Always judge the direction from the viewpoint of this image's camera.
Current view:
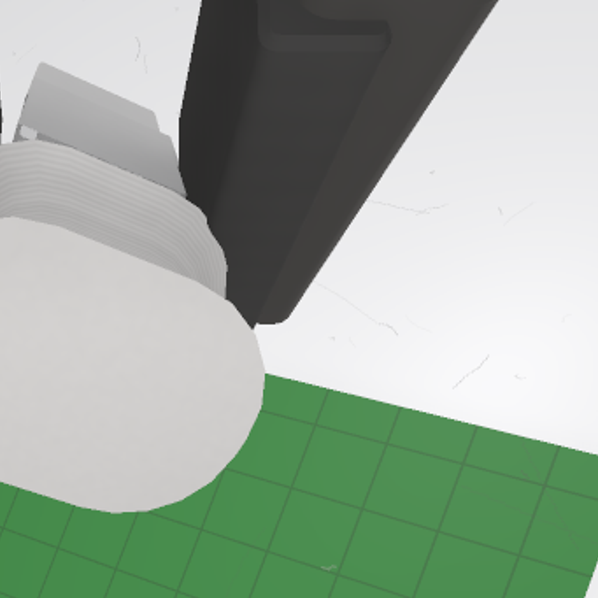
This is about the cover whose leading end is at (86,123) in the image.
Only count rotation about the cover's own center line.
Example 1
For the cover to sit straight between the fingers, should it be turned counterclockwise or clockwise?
Counterclockwise
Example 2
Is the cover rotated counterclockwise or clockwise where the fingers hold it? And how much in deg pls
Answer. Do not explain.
Clockwise, 19°
